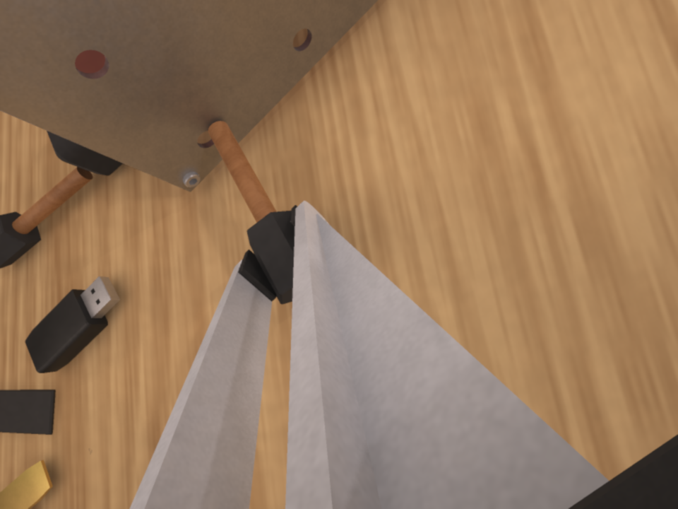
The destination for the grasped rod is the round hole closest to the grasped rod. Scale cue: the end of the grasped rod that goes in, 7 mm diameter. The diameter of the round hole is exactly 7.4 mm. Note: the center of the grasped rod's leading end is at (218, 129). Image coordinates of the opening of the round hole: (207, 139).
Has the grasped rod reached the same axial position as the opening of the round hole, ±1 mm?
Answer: yes
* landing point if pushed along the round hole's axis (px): (217, 128)
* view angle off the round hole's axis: 47°
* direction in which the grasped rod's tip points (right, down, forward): [-0.49, -0.81, 0.32]
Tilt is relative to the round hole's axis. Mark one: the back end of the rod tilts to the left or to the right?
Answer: left
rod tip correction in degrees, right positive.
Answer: -7
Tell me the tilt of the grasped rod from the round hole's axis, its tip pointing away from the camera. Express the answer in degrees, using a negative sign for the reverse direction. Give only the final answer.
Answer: -1
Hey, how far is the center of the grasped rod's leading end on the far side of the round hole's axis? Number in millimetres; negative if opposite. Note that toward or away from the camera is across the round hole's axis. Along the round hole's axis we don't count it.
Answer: -1.6
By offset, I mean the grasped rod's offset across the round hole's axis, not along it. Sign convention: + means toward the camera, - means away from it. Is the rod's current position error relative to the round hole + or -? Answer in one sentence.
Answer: The error is +.
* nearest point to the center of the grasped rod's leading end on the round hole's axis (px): (208, 140)
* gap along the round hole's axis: 0.6 mm
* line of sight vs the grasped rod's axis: 48°
